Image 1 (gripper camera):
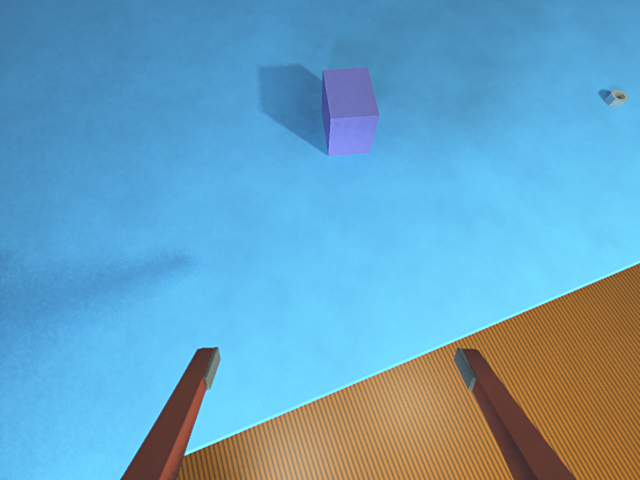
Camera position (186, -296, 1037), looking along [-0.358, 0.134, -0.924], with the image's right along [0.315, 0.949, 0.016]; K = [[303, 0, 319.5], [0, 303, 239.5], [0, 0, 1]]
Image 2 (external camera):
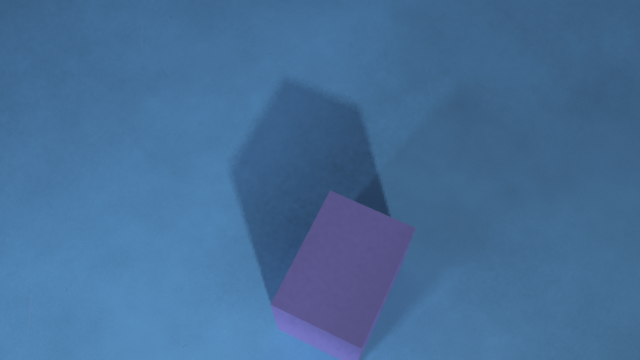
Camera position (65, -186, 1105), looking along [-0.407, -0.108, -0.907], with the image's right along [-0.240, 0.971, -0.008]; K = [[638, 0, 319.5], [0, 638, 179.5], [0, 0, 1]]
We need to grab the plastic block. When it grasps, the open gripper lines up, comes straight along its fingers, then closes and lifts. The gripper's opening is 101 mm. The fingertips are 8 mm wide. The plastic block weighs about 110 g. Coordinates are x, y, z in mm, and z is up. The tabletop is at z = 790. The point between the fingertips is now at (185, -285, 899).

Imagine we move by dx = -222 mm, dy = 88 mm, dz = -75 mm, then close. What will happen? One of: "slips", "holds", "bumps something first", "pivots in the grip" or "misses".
holds
